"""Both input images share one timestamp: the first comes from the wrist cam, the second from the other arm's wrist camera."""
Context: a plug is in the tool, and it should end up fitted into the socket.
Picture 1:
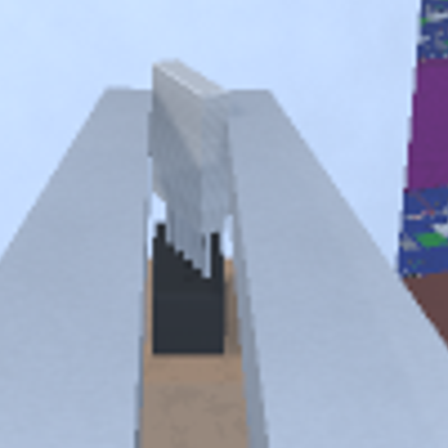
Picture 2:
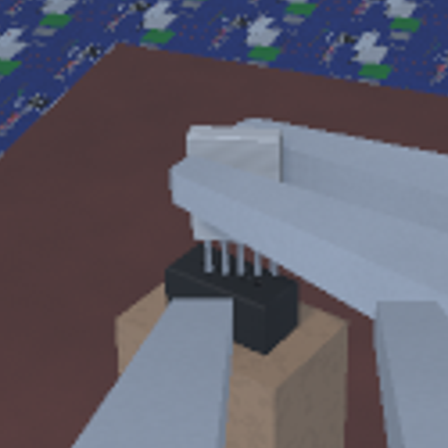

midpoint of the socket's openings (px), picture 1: (188, 256)
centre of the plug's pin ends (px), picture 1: (187, 258)
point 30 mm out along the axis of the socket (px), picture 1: (191, 37)
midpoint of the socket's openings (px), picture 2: (231, 273)
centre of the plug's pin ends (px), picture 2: (242, 273)
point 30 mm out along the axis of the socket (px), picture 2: (228, 102)
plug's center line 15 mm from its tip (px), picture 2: (237, 189)
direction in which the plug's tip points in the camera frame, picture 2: [0.03, 0.87, 0.50]
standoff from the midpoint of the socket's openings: 0.8 mm
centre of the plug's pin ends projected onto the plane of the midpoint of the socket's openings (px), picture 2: (242, 277)
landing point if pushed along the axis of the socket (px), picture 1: (187, 264)
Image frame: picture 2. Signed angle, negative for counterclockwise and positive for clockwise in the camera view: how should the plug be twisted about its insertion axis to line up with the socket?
26°
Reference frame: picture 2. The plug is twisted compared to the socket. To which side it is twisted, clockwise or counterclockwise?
Counterclockwise
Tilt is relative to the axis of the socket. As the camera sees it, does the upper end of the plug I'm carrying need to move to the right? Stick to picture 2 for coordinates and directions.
Yes
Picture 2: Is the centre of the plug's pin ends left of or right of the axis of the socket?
right
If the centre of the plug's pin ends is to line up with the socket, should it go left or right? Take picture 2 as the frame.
left
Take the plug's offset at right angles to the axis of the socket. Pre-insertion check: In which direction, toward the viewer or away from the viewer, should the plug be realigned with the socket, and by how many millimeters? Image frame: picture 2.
Away from the viewer, 1.3 mm
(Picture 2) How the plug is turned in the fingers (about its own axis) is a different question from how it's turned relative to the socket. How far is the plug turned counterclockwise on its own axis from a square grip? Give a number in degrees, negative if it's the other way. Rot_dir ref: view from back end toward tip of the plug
26
